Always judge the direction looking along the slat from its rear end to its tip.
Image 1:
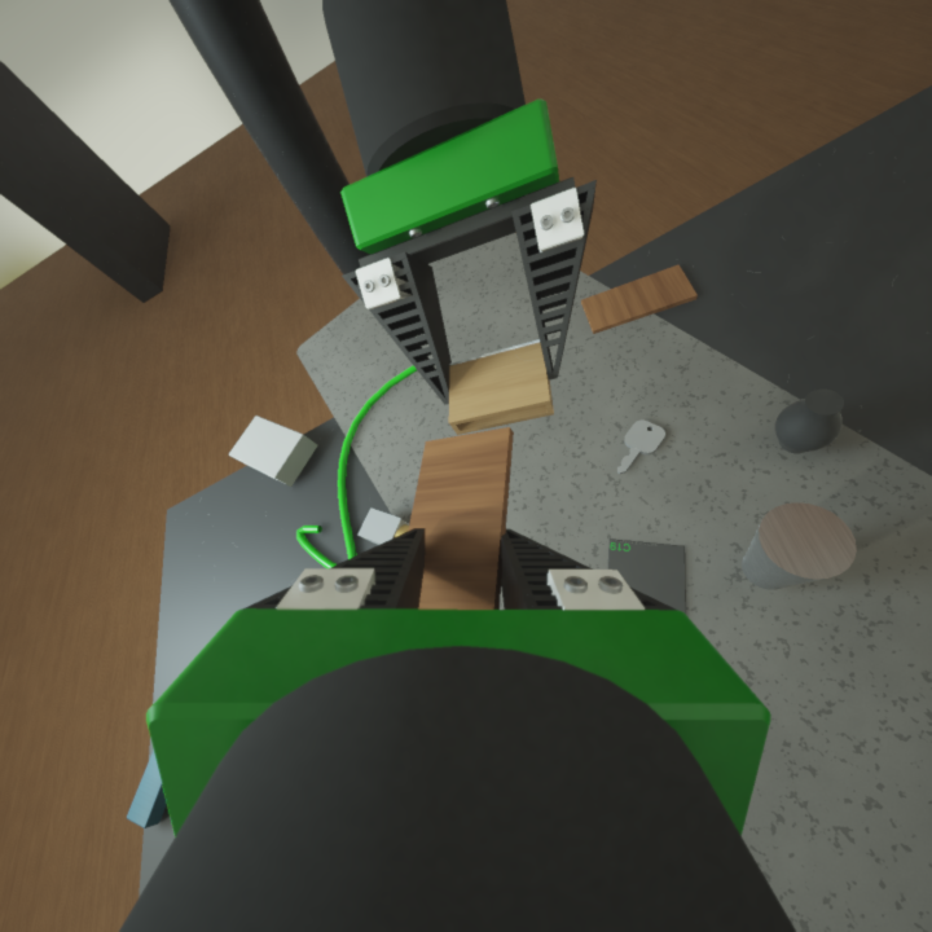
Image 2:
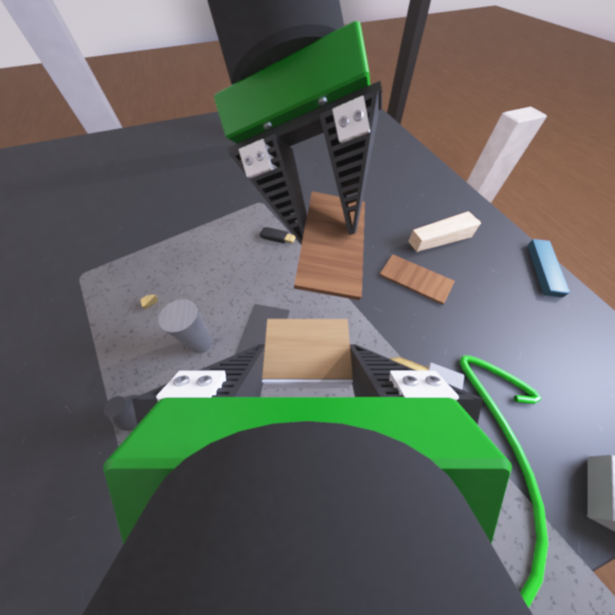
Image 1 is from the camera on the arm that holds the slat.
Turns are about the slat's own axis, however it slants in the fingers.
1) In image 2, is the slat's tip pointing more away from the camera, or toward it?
Toward
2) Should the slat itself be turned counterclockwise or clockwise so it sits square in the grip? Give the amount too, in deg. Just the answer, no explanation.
29° clockwise
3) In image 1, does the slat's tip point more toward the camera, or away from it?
Away
